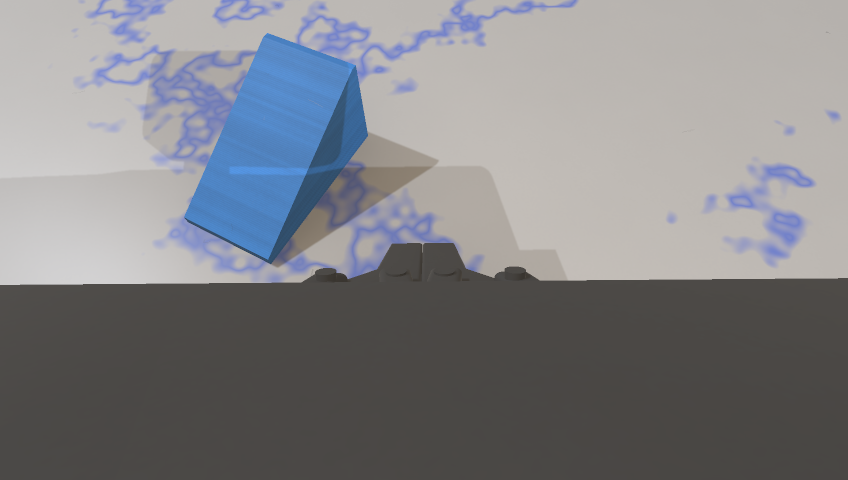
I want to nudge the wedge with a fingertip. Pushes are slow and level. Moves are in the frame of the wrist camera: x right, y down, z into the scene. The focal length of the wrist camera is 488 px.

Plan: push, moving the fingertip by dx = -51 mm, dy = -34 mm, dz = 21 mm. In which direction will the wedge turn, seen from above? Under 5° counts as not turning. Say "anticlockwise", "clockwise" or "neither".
clockwise

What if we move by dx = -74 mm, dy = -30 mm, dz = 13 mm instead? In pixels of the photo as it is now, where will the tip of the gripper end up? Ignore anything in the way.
[180, 164]
